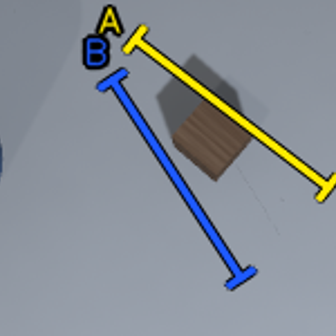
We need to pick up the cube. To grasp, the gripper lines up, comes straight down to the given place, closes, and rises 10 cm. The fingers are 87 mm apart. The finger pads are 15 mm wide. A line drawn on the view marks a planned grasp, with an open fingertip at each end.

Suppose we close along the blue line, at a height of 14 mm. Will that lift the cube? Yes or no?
No
